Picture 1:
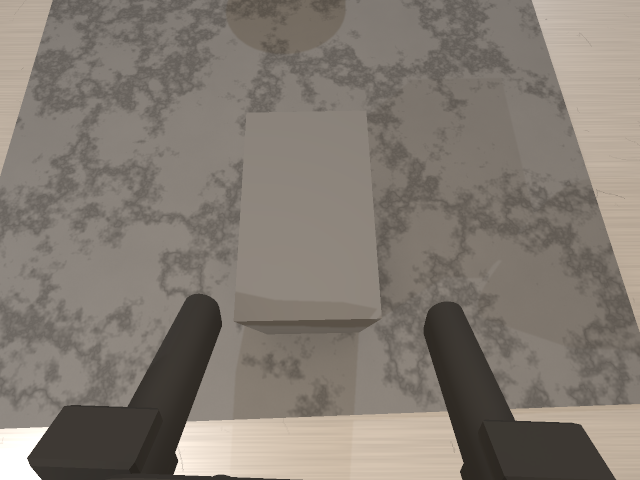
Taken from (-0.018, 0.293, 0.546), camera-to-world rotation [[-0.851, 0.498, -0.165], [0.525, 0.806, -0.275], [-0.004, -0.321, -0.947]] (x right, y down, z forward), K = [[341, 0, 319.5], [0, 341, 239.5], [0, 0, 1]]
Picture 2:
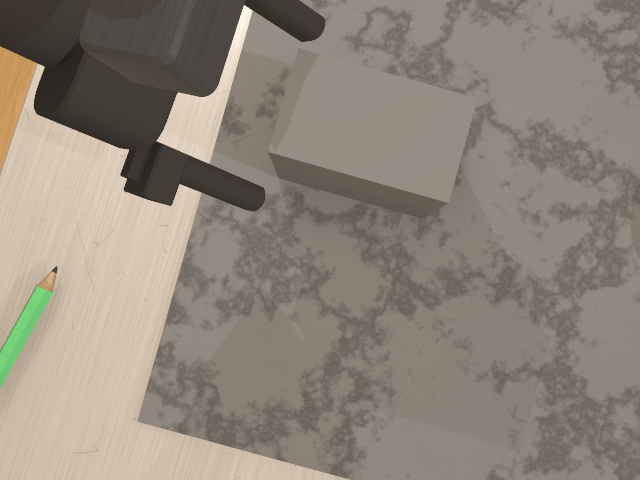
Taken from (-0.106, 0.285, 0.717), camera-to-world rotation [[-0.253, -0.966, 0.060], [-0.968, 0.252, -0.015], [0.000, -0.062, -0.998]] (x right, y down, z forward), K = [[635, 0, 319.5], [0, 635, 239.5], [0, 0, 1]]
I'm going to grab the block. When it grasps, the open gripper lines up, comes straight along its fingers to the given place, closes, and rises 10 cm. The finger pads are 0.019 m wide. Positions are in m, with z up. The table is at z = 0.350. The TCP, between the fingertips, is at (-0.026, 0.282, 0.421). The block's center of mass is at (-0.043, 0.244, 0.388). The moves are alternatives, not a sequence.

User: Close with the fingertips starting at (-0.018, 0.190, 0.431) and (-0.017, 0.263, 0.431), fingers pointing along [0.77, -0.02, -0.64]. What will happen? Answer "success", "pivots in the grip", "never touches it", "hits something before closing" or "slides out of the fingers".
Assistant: hits something before closing

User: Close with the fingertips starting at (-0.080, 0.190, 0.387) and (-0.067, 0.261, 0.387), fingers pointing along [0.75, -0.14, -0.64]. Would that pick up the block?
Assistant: No.

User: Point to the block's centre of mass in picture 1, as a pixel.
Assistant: (310, 237)

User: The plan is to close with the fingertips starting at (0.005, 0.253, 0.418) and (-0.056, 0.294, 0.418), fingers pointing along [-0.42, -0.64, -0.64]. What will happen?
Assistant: It's held firmly, and lifts cleanly.

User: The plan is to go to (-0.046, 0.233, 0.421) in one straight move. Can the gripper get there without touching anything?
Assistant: Yes

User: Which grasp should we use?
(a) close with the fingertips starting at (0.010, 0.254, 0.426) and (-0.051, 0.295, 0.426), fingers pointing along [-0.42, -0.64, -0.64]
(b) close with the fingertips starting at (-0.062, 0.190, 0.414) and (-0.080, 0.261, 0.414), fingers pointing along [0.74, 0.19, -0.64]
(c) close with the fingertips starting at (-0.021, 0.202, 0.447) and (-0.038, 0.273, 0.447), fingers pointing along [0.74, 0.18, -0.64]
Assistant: (a)

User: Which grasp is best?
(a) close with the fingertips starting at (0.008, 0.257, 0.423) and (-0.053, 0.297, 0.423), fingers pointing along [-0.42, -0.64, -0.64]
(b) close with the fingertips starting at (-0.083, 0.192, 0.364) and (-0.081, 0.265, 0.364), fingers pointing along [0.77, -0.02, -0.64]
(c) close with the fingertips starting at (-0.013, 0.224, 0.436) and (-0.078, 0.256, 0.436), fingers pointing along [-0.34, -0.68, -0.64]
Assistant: (a)

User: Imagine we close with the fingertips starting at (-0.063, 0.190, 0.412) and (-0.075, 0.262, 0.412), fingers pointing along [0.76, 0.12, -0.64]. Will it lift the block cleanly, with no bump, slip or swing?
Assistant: No.

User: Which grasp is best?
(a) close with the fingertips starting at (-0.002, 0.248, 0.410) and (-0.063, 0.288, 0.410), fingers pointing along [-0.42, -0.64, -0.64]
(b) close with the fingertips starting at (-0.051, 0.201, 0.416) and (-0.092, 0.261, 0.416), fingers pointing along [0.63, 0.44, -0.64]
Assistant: (a)
